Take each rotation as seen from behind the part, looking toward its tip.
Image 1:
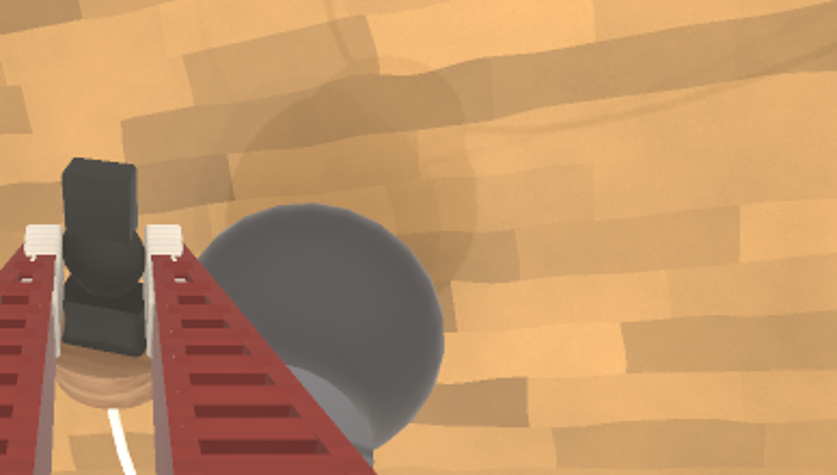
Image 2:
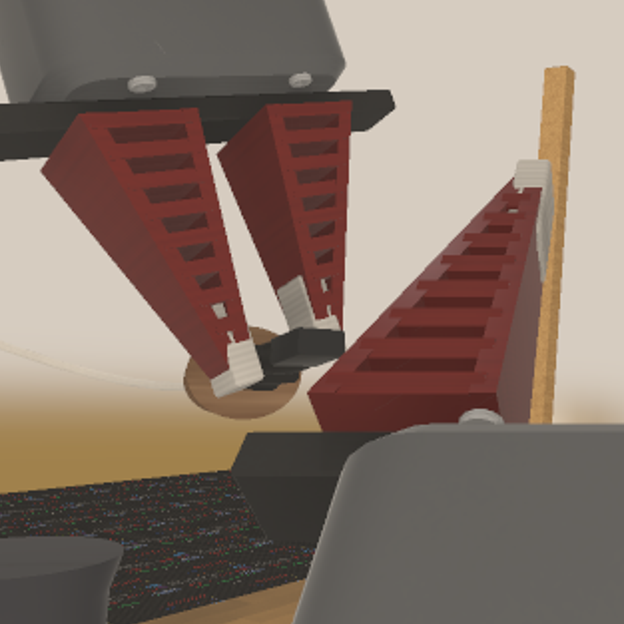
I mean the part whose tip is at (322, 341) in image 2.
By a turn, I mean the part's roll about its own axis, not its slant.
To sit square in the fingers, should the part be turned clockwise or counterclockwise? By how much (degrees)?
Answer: clockwise, 19°

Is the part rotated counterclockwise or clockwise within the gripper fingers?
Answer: counterclockwise
